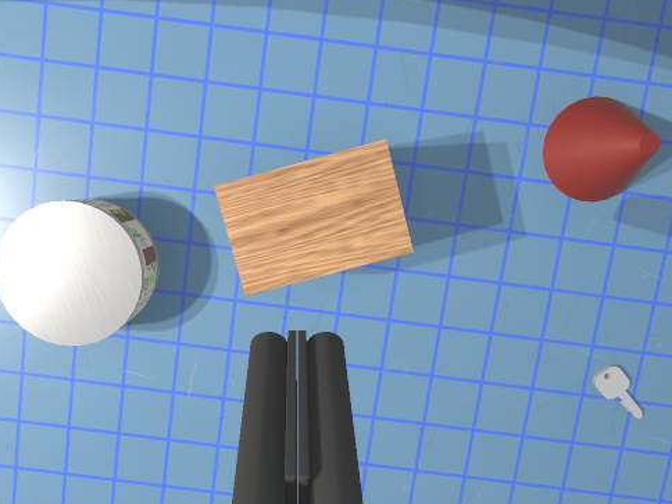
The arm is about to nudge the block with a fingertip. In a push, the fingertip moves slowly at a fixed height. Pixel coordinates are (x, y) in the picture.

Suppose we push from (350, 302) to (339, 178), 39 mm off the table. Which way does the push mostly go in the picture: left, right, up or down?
up

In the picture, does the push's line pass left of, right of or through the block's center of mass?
Right of it

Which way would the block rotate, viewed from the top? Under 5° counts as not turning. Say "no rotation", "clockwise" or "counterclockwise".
counterclockwise
